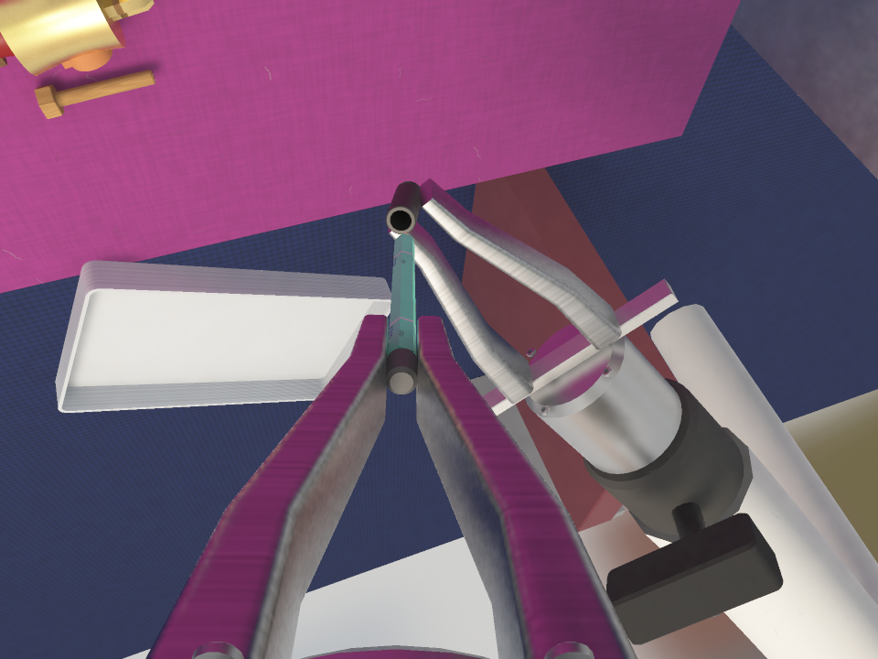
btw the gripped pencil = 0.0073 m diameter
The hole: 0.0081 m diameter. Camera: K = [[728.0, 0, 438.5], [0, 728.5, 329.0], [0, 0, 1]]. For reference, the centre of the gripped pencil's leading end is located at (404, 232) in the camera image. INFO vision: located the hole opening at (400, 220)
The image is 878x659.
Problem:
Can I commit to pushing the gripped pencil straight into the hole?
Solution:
Not yet. Swing the gripped pencil's back end 4° left and 6° away from the camera, pivoting on its leading end. Move the gripped pencil 2.8 mm left. Then slide it straight in.
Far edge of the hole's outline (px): (397, 230)
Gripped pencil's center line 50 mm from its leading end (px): (403, 283)
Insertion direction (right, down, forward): [0.07, -0.49, 0.87]
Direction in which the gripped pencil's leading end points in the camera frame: [-0.04, -0.42, 0.91]
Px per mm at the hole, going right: 2.7
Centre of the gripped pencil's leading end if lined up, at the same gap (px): (397, 229)
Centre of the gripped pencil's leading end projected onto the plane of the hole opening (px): (407, 224)
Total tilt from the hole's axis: 8°
